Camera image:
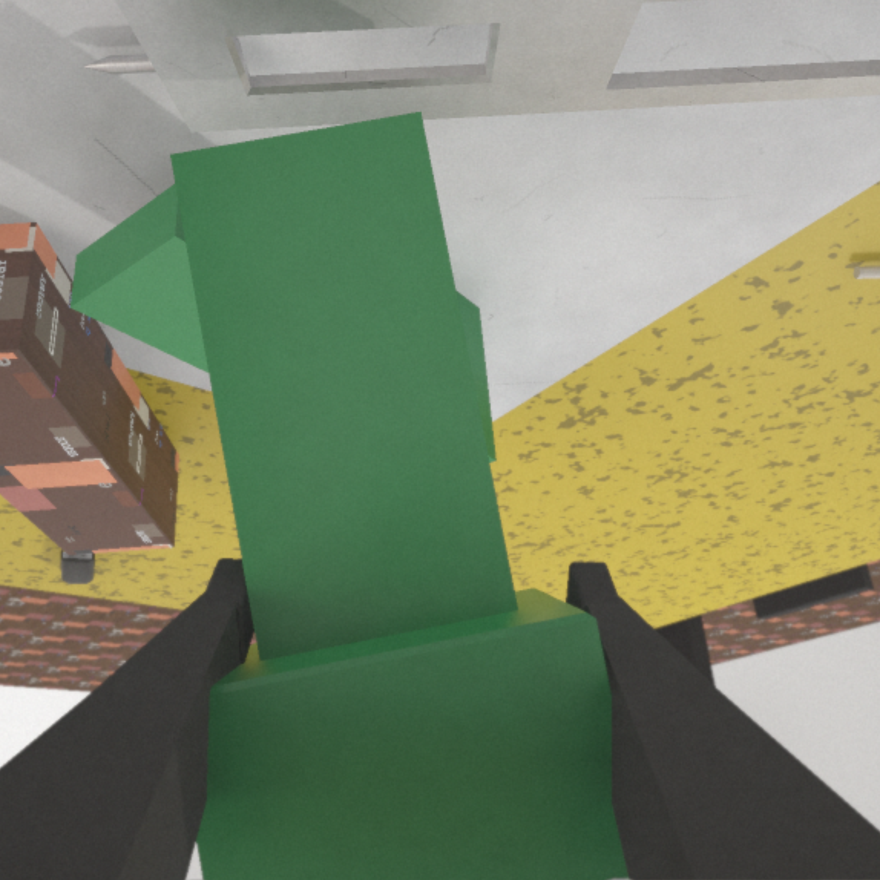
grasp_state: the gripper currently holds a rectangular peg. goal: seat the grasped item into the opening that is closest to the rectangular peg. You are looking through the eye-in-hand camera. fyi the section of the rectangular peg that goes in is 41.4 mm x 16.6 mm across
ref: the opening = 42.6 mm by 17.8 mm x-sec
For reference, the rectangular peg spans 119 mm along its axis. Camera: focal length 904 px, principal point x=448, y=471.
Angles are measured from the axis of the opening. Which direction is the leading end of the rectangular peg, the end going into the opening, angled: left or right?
left
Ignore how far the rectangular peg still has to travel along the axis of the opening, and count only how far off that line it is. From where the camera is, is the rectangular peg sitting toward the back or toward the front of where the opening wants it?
back
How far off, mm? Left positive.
12 mm
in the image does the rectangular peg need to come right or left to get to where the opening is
right
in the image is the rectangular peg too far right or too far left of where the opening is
too far left
